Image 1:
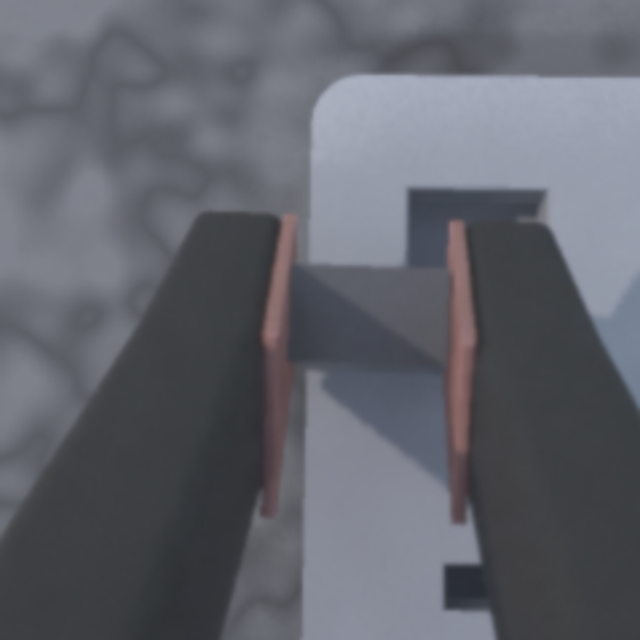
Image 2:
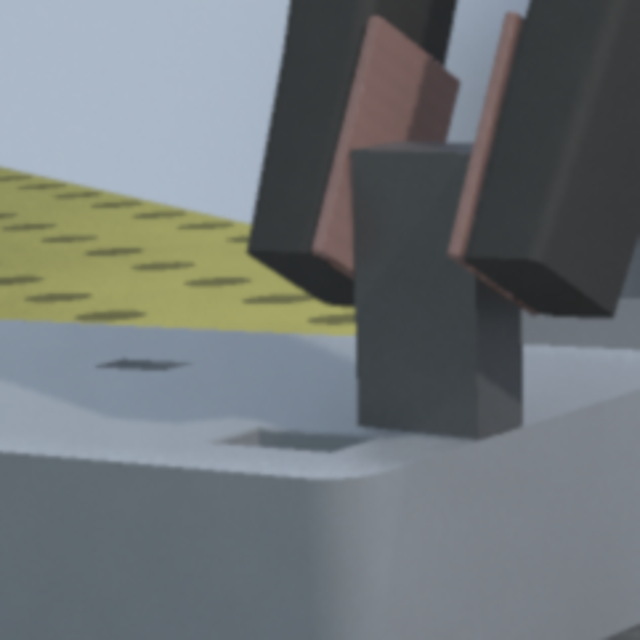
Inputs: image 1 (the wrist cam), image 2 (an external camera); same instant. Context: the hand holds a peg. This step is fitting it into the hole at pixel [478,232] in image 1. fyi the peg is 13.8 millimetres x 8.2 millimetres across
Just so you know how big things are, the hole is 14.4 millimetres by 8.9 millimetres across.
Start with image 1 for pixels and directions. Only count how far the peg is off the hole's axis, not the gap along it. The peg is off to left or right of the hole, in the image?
Left
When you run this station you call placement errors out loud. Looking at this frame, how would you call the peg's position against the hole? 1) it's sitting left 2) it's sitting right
1
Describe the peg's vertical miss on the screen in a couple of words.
Too far down
